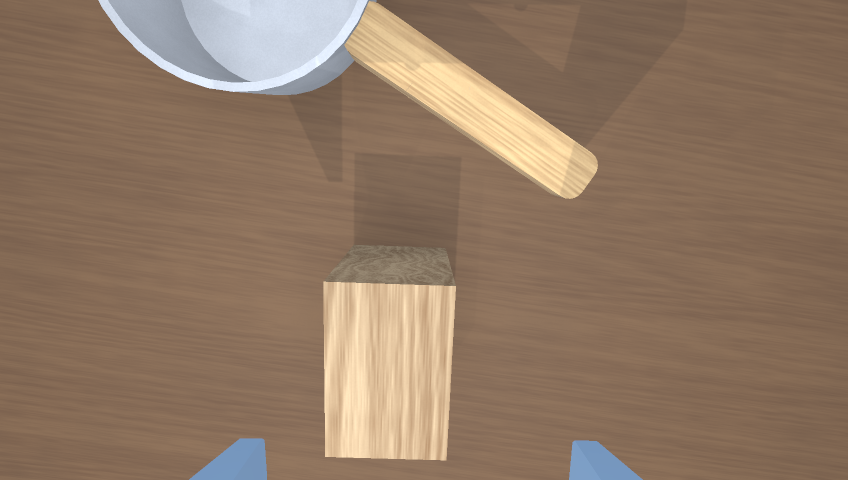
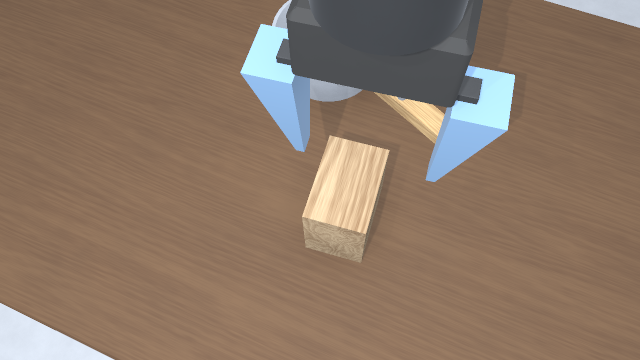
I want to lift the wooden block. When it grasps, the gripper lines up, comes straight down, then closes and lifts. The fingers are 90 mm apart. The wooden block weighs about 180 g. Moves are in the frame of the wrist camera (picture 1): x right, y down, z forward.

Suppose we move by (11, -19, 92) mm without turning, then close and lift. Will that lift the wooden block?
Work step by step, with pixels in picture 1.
Open fingertips: (355, 327) and (526, 329)
Their height above the table: 26 mm
Way in: a finger hits the wooden block at (337, 387).
Answer: No

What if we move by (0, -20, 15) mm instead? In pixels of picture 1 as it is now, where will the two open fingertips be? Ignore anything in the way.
(283, 374) and (554, 376)

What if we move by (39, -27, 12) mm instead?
(399, 355) and (675, 357)
